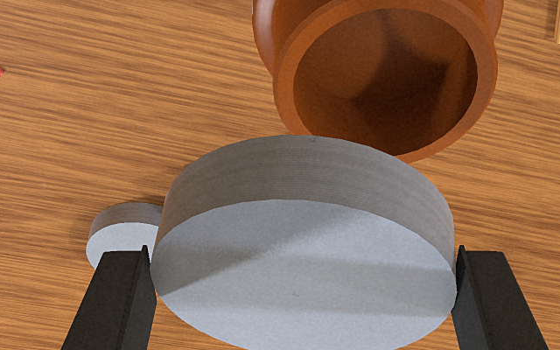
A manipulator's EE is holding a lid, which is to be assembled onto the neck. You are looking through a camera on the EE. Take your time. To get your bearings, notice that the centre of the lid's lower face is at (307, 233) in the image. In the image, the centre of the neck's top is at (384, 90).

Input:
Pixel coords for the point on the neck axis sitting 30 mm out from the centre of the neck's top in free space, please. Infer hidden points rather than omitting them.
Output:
(397, 205)
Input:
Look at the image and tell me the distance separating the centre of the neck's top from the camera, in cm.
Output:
14.2 cm
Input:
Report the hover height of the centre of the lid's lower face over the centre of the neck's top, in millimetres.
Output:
32.8
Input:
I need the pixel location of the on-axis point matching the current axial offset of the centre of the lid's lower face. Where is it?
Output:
(399, 217)
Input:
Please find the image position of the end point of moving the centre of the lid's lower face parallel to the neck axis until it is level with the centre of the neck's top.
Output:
(305, 107)
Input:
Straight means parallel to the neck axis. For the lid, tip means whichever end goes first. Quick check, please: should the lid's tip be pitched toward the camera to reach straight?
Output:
No
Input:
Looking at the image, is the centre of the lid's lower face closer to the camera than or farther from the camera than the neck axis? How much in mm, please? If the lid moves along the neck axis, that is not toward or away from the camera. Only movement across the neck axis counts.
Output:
2.5 mm farther
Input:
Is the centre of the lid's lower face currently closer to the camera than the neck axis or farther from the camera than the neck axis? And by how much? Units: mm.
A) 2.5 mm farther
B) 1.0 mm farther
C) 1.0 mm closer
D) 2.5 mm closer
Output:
A
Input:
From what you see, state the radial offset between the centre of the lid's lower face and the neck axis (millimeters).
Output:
15.8
